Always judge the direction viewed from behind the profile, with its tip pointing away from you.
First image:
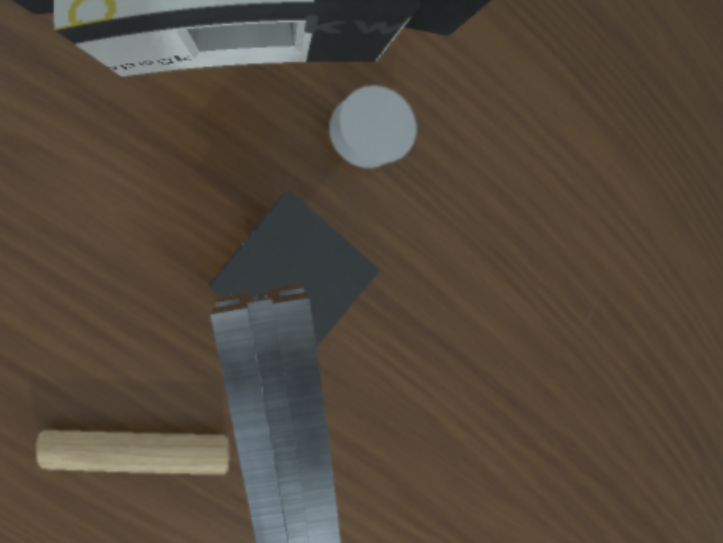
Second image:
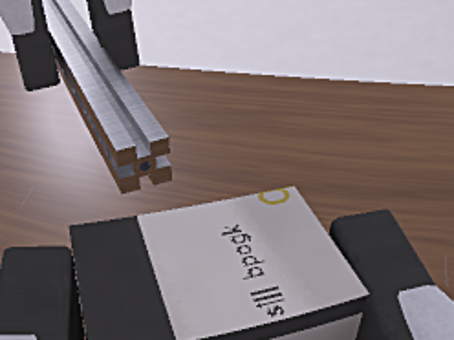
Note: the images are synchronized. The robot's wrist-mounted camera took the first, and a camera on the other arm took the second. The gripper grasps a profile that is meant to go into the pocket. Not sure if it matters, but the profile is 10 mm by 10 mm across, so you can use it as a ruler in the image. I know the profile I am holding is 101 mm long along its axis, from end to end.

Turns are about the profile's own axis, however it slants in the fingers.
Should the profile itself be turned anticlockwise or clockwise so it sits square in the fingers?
clockwise
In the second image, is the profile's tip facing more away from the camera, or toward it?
toward
